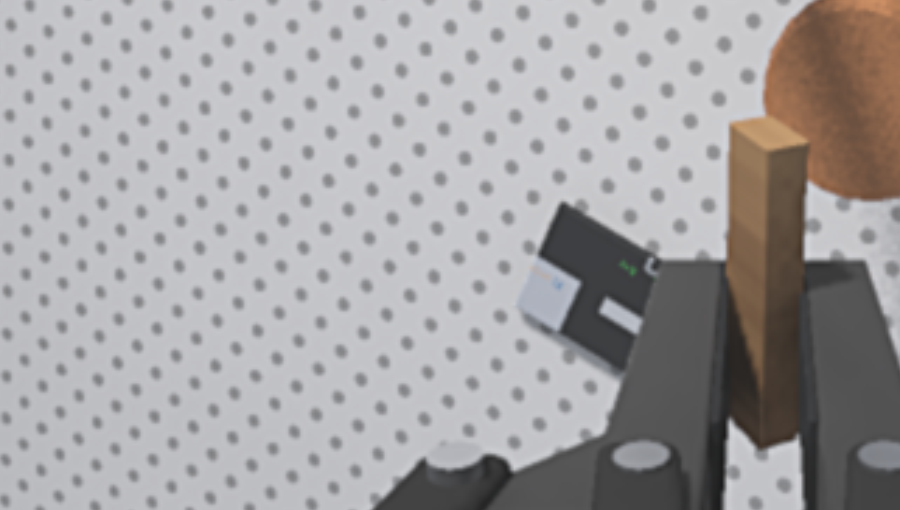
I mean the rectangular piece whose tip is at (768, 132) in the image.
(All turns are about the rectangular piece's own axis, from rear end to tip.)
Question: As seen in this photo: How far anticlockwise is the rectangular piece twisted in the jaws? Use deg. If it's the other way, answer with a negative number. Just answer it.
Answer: 29

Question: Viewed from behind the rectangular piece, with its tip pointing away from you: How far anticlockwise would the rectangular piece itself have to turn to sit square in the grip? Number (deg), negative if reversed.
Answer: 29
